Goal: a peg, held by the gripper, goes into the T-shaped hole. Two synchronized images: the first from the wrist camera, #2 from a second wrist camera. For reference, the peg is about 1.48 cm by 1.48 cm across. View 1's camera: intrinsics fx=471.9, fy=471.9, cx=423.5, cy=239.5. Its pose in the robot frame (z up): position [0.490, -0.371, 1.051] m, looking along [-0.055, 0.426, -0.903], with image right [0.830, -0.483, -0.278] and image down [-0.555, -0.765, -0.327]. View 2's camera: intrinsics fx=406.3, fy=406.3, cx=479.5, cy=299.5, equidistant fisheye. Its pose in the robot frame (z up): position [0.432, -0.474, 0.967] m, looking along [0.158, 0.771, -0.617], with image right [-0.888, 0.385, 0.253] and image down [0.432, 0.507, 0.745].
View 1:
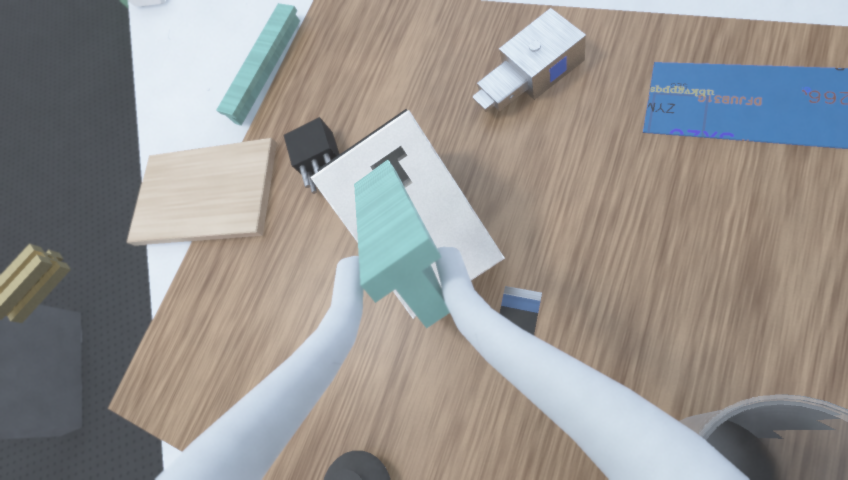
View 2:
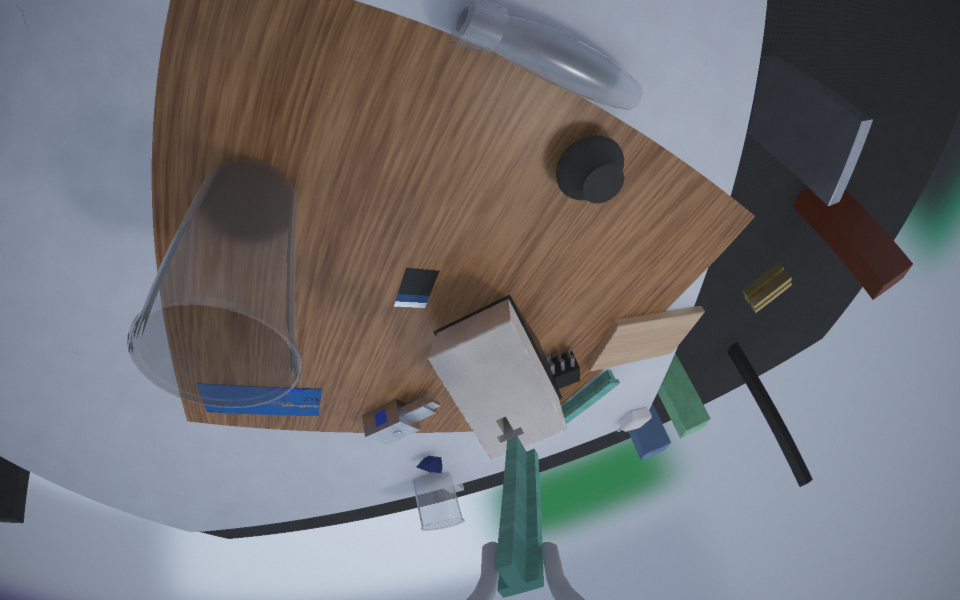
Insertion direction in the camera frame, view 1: [-0.08, -0.21, 0.97]
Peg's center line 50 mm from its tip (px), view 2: (516, 510)
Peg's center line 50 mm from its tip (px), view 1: (396, 229)
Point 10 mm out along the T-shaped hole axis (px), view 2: (506, 438)
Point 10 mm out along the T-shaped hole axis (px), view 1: (396, 173)

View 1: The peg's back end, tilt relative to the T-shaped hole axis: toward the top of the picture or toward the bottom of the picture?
Down

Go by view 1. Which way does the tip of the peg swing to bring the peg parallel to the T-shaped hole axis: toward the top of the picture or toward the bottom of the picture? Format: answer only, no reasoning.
Down

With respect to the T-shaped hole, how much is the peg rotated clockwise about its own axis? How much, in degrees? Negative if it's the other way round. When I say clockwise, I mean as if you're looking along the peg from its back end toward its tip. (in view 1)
-1
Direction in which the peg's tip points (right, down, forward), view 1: [-0.15, -0.32, 0.94]
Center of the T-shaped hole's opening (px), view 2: (506, 428)
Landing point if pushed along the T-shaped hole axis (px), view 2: (516, 423)
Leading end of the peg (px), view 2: (518, 449)
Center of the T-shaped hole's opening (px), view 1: (396, 171)

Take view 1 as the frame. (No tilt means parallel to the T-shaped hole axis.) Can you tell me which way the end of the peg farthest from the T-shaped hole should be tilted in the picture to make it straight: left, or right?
Left
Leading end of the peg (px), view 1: (383, 188)
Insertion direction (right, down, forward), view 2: [0.04, -0.28, 0.96]

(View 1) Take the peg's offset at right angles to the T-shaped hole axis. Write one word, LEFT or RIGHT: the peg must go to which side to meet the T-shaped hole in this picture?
RIGHT

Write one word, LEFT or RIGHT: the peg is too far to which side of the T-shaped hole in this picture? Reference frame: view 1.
LEFT

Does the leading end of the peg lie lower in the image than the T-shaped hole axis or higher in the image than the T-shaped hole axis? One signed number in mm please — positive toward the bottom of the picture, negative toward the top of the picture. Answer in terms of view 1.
4
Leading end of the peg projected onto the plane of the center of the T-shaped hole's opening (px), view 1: (383, 182)

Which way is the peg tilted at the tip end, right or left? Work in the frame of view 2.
Right
